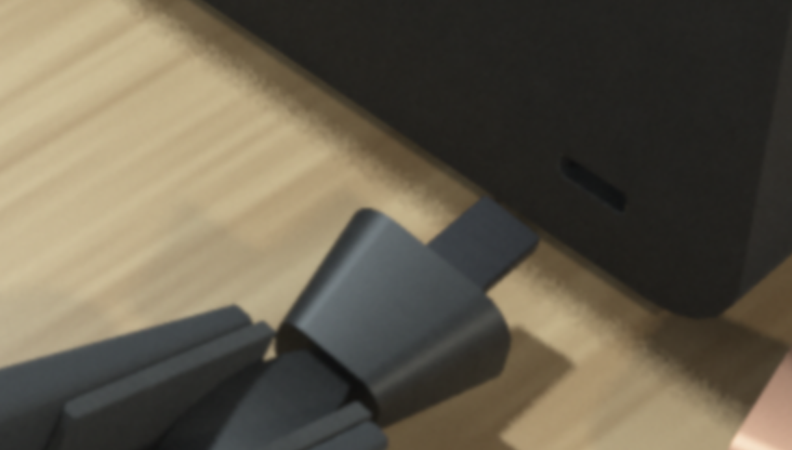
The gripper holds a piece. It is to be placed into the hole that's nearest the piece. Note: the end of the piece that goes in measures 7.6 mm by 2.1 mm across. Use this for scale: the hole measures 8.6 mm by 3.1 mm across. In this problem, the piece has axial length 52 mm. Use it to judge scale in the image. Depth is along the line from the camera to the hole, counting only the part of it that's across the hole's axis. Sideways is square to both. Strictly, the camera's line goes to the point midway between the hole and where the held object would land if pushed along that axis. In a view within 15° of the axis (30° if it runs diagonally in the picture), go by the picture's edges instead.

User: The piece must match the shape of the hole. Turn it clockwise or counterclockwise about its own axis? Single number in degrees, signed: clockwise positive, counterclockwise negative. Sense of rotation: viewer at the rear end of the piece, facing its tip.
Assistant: -8.3

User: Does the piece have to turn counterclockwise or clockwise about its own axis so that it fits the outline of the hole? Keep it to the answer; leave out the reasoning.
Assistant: Counterclockwise

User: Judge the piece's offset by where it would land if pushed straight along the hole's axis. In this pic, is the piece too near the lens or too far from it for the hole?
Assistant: Too far

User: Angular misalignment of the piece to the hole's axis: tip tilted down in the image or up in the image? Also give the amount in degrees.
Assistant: 1.5° up

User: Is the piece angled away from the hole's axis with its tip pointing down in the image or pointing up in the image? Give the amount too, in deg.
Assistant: 1.5° up

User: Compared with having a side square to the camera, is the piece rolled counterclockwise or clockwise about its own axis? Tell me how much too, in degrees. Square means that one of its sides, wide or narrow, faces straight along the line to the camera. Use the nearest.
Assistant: 19.7° counterclockwise

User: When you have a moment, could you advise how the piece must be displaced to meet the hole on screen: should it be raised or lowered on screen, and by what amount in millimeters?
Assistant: Lowered, 2.1 mm

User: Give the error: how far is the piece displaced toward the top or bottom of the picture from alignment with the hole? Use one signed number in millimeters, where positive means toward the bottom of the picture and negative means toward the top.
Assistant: -2.1 mm

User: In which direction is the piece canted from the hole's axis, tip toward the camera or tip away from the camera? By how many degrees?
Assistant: 0.8° away

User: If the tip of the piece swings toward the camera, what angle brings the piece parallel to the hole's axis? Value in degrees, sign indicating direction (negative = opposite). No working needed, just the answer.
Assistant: 0.8
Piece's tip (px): (511, 221)
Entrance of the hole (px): (591, 184)
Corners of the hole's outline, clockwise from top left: (560, 153), (625, 195), (623, 216), (558, 173)
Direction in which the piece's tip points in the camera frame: [0.71, -0.51, 0.47]
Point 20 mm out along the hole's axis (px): (462, 288)

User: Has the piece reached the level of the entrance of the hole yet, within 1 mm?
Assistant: No
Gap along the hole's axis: 9.7 mm
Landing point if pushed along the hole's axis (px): (573, 172)
